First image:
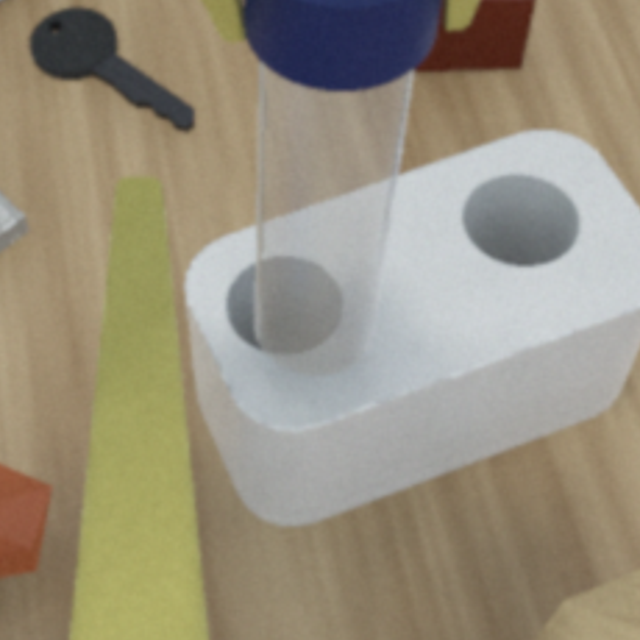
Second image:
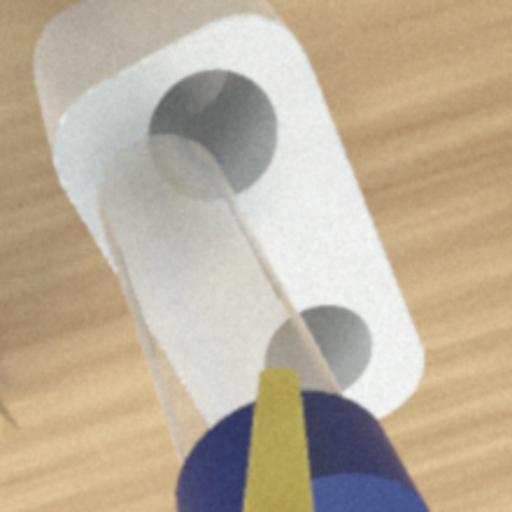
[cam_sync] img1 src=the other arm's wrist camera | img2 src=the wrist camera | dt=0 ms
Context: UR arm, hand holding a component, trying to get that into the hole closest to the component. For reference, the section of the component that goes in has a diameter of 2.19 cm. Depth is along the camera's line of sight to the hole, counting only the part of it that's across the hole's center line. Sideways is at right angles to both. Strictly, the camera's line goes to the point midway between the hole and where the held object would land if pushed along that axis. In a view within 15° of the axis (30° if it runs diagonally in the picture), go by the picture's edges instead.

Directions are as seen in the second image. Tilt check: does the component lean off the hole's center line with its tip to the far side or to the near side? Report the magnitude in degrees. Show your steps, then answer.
If it were straight, the component would be seen about 25° from end-on
It's seen about 27° from end-on
Its tail end leans 27 - 25 = 2° to the far side, so its tip points to the near side
So: near side, 2 deg
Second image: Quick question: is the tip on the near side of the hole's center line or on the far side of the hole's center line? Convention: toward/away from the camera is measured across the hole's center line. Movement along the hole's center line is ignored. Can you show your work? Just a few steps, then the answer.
The second image: tip at [160, 196], hole at [214, 137]
The first image: tip at [313, 328], hole at [284, 304]
Let g be the gap along the axis, d the offset away from the second image's camera, and s the offset to the right in the second image
s ≈ -12.4 mm
In the second image it looks 3.8 mm out along the axis: 0.4 g + 0.91 d + 0.07 s = 3.8
In the first image it looks 5.4 mm across the axis (right is positive): 0.94 d - 0.35 s = 5.4
Solving: g = 9.1 mm, d = 1.1 mm
So: far side
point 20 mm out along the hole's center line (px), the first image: [284, 244]
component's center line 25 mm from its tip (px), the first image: [320, 247]
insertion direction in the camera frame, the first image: [0.09, 0.54, 0.84]
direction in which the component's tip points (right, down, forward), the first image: [0.06, 0.56, 0.83]
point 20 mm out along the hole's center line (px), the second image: [238, 184]
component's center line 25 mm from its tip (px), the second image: [192, 268]
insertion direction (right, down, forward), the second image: [-0.24, -0.63, 0.74]
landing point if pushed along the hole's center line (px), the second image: [152, 174]
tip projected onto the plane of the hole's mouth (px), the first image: [313, 353]
